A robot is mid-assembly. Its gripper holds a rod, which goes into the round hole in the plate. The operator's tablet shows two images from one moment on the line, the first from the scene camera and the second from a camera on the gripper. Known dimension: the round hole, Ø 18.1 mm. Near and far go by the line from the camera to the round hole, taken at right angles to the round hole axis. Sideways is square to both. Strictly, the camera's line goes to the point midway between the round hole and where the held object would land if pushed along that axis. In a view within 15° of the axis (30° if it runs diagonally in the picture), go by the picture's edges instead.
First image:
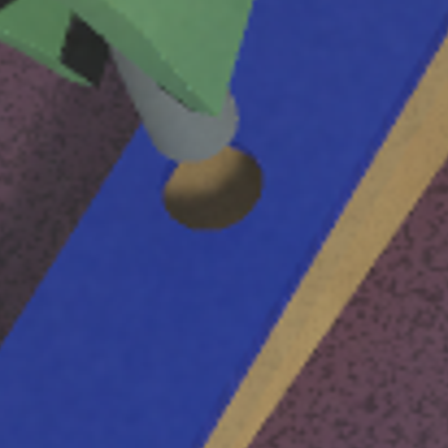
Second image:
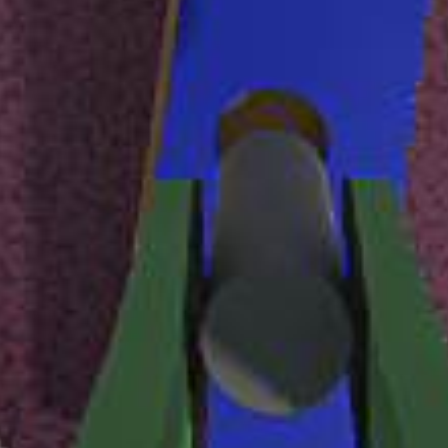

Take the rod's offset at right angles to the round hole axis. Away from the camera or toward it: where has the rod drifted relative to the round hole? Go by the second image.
Toward it

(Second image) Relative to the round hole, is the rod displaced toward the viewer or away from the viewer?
Toward the viewer

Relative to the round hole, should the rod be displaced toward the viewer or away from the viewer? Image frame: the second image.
Away from the viewer
